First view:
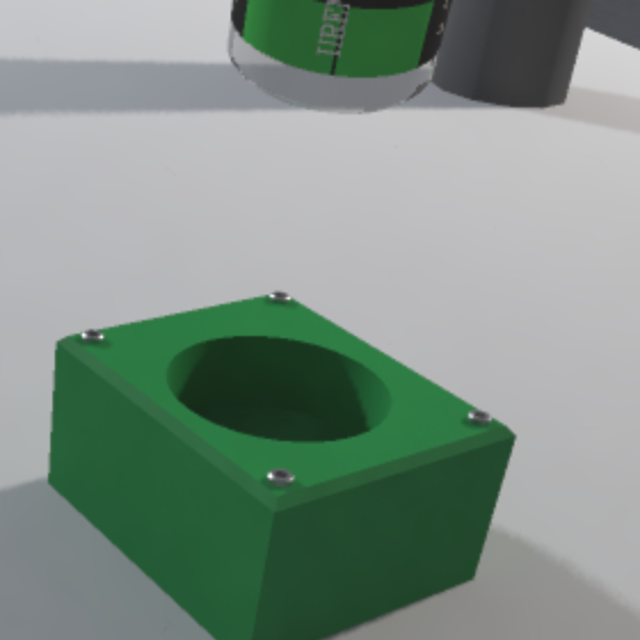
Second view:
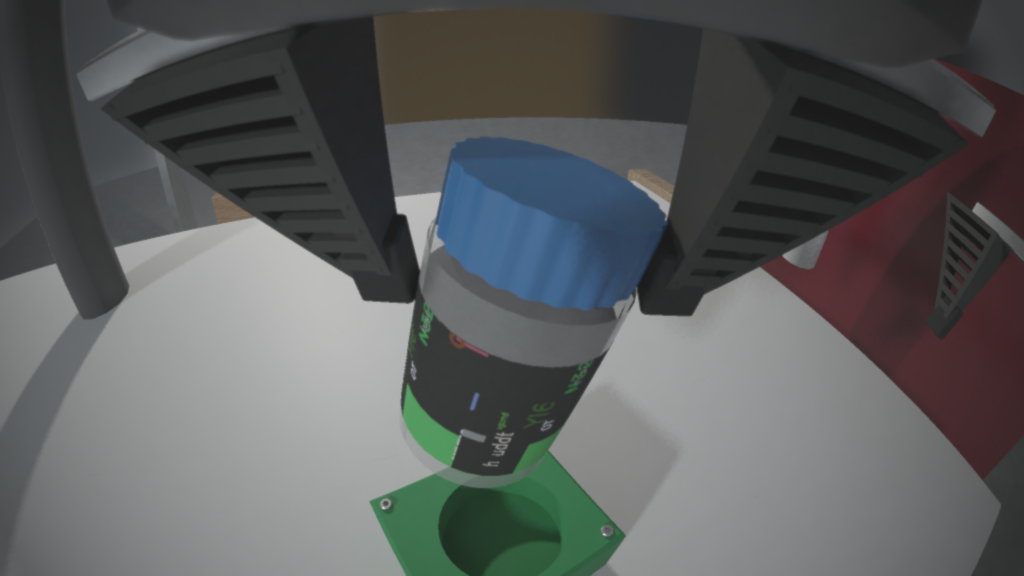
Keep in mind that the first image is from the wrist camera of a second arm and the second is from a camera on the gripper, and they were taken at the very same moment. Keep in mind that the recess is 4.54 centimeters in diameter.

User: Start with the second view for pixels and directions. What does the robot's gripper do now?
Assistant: Swing the grasped jar's tail end 13 degrees to the left, pivoting on its leading end. Shift the grasped jar 8 mm to the right. Then guide it straight in.
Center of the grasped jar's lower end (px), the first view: (327, 66)
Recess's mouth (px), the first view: (278, 385)
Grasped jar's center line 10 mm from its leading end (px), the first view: (338, 11)
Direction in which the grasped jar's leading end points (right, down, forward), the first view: [-0.07, 0.67, 0.74]
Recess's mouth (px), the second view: (502, 525)
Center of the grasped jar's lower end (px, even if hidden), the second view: (474, 424)
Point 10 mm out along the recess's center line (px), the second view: (503, 513)
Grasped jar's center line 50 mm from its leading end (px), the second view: (537, 247)
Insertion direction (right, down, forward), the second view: [-0.04, 0.83, 0.55]
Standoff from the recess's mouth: 60 mm
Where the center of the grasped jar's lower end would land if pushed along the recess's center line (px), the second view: (479, 522)
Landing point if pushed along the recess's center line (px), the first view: (277, 367)
